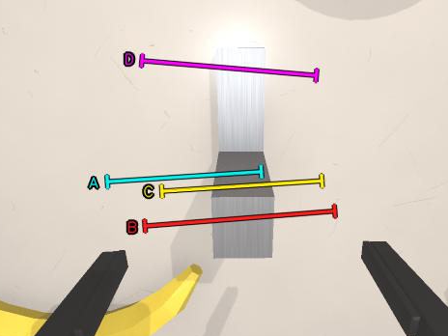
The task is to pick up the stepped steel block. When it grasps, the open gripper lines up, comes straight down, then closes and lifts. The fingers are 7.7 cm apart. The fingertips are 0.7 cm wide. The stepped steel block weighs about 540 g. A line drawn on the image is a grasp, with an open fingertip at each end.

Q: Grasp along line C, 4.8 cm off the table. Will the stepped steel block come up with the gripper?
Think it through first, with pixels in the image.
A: Open fingertips: [161, 191] and [321, 180]
Way in: clear.
The fingers overlap it by 2.2 cm from their tips.
Width at the pads: 2.6 cm
Once gripped, the pads press on it head-on.
Weight: about 540 g
Center of mass: [241, 172], 0.1 cm horizontally from the middle of where it's gripped
The pads can hold that.
Answer: Yes.
